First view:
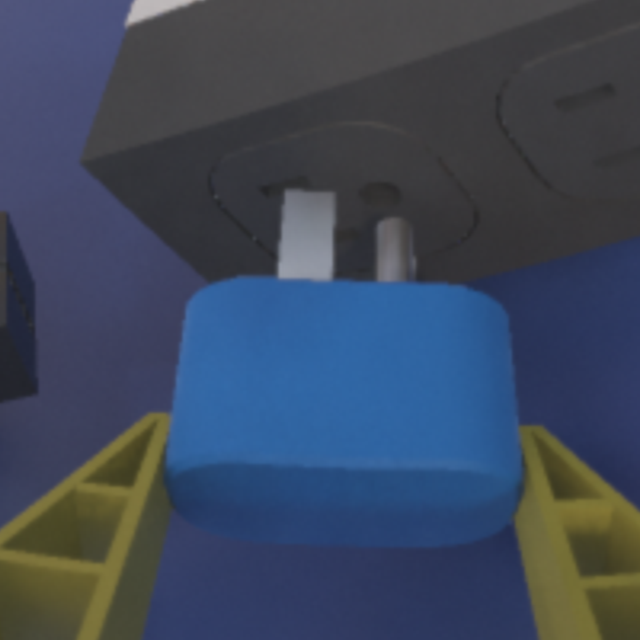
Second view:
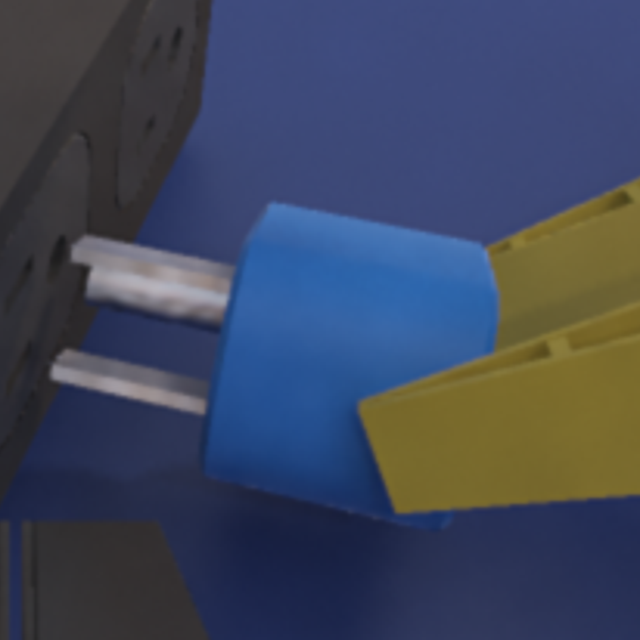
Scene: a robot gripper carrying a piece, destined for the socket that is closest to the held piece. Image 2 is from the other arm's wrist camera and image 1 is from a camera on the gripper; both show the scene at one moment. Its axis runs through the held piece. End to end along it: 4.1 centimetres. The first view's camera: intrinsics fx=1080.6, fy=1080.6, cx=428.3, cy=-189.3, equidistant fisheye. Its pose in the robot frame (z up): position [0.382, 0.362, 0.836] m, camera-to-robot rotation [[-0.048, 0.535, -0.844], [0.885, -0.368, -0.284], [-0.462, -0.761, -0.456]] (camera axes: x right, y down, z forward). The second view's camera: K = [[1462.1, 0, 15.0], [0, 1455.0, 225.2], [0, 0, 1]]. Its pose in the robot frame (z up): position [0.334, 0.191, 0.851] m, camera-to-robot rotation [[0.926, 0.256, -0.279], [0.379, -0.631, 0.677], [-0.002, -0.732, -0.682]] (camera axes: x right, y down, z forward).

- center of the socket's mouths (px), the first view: (342, 205)
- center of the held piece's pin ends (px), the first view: (349, 224)
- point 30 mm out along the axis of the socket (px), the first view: (317, 401)
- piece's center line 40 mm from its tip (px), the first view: (343, 501)
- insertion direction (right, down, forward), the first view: [0.05, -0.53, 0.84]
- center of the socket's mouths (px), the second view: (36, 295)
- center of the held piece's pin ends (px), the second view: (75, 294)
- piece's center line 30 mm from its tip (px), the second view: (356, 356)
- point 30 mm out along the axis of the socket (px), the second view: (311, 374)
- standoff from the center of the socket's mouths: 3.8 mm
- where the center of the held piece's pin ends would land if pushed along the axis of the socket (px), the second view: (42, 285)
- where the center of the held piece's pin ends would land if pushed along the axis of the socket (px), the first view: (352, 202)

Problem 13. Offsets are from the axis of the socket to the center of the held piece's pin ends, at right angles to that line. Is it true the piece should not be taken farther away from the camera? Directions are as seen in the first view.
No

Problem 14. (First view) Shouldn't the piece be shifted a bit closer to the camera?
No

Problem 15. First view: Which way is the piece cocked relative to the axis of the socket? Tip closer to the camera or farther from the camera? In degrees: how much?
farther, 3 degrees

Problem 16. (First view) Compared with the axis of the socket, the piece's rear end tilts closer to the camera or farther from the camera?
closer

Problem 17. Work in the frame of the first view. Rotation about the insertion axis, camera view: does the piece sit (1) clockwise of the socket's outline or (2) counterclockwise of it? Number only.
1

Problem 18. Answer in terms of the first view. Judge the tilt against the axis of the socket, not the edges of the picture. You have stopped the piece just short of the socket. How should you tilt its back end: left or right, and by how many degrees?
Left, 4°

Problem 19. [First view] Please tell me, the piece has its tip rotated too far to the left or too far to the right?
Too far to the left.

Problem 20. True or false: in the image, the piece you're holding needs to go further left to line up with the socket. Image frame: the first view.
True

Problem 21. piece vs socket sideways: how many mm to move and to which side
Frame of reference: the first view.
1.2 mm, left

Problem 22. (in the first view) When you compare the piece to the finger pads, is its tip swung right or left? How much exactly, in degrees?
0 degrees
